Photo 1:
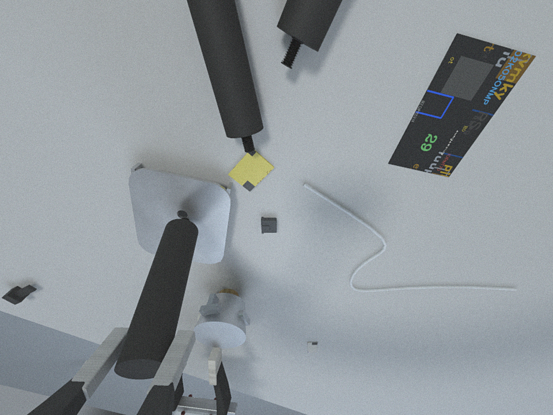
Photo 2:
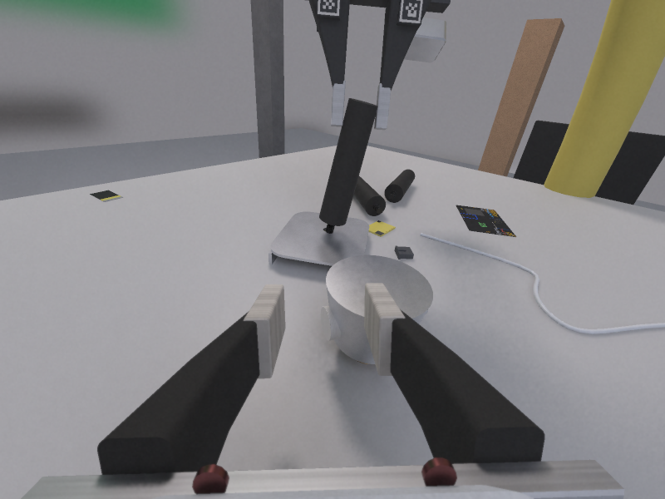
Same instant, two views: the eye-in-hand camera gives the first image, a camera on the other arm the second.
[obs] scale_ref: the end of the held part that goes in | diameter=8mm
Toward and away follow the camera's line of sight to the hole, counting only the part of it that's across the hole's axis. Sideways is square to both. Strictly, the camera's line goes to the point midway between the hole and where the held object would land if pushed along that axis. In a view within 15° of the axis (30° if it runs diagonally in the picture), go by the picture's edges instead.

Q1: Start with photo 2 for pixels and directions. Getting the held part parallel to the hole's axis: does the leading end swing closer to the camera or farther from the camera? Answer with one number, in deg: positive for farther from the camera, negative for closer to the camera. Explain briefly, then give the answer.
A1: If it were straight, the held part would be seen about 63° from end-on
It's seen about 63° from end-on
Its tail end leans 63 - 63 = 0°
Answer: 0
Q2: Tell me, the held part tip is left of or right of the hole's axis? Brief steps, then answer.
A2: Leading end at (329, 231), hole at (327, 229)
Gap along the axis ≈ 0.7 mm
Pushed straight in, it lands at (329, 232)
Its miss has a component of 1.7 px right
Scale that way ≈ 1.0 px/mm
Offset = 1.7 / 1.0 = 1.7 mm
Answer: Right
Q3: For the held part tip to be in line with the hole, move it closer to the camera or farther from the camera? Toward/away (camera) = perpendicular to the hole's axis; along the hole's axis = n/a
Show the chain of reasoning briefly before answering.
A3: Photo 2: leading end at (329, 231), hole at (327, 229)
Photo 1: leading end at (185, 220), hole at (182, 214)
Let g be the gap along the axis, d the offset away from photo 2's camera, and s the offset to the right in photo 2
s ≈ 1.7 mm
In photo 2 it looks -2.0 mm out along the axis: 0.89 g + 0.45 d = -2.0
In photo 1 it looks 3.5 mm out along the axis: 0.68 g - 0.62 d - 0.4 s = 3.5
Solving: g = 0.7 mm, d = -5.9 mm
Answer: Farther
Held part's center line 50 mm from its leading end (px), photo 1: (172, 263)
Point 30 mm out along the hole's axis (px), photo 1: (168, 237)
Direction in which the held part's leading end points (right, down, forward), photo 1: [-0.13, -0.59, 0.80]
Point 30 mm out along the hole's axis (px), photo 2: (329, 201)
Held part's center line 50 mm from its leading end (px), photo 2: (341, 184)
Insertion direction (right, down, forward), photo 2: [-0.07, 0.86, 0.51]
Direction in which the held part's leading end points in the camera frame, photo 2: [-0.23, 0.83, 0.51]
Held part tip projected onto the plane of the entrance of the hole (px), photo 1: (185, 220)
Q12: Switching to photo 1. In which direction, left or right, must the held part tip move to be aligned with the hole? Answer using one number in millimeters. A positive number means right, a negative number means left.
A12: -4.6
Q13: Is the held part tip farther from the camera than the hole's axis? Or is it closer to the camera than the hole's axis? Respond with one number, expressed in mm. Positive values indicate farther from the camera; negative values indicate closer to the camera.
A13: 4.2
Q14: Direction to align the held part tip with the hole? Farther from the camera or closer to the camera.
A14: Closer
